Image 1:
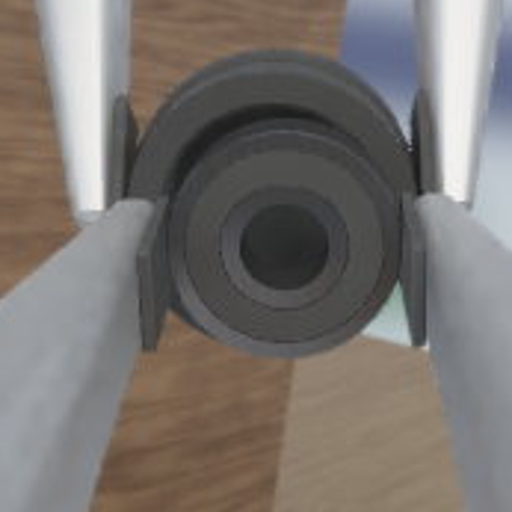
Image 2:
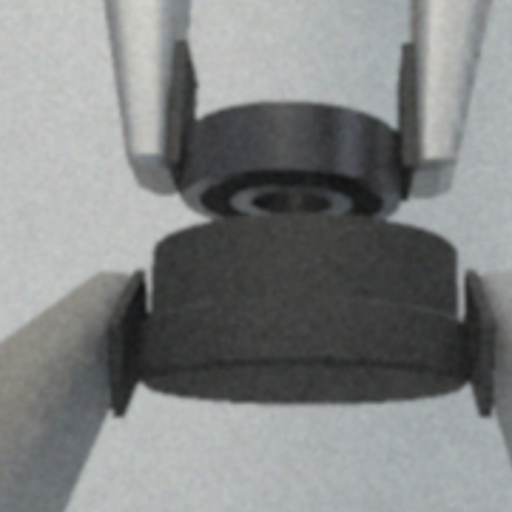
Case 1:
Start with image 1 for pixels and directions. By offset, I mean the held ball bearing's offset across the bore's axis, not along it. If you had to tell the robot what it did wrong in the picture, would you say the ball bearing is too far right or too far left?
I'd say it's too far right.

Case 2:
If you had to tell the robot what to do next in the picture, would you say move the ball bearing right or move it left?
I'd say move it left.

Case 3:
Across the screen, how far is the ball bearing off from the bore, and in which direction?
2.6 mm to the right
